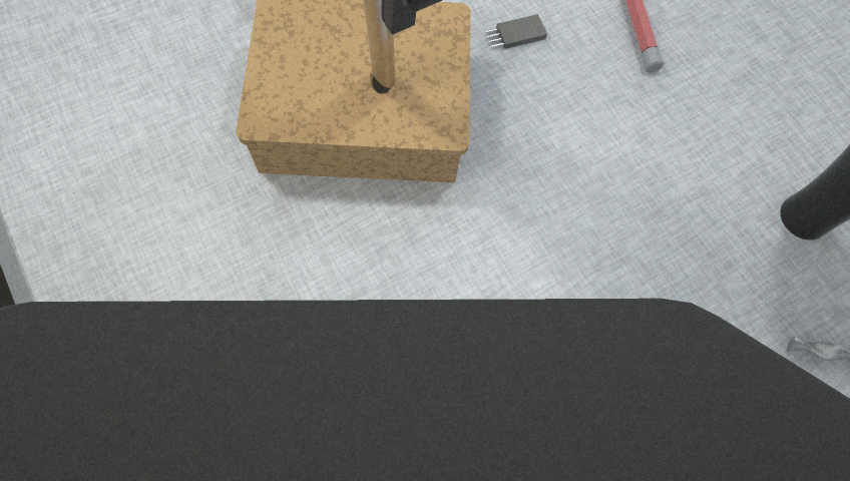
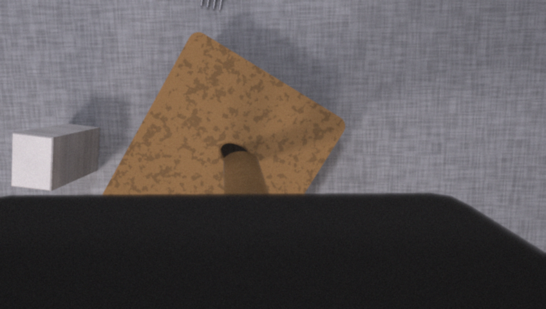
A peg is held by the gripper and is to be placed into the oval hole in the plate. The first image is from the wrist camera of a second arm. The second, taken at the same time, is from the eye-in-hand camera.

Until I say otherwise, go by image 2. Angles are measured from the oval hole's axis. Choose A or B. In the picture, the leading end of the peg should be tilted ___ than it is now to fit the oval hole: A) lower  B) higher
A

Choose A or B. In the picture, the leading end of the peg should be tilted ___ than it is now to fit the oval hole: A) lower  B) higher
A

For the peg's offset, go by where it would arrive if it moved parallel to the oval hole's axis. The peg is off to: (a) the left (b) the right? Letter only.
b

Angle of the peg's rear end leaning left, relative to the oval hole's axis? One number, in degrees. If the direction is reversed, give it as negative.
-8

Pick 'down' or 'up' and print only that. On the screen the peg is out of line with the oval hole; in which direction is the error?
down

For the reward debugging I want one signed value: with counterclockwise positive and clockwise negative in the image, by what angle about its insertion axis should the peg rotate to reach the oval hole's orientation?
-32°

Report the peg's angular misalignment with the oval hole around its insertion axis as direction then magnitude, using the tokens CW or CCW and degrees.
CCW 32
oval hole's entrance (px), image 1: (382, 77)
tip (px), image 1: (383, 72)
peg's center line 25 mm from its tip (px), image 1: (381, 47)
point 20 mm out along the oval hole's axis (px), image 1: (381, 51)
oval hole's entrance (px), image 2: (236, 156)
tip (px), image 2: (240, 160)
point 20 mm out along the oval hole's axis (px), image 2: (231, 163)
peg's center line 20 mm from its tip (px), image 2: (242, 172)
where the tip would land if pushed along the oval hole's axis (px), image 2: (242, 158)
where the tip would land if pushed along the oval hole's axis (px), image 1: (383, 82)
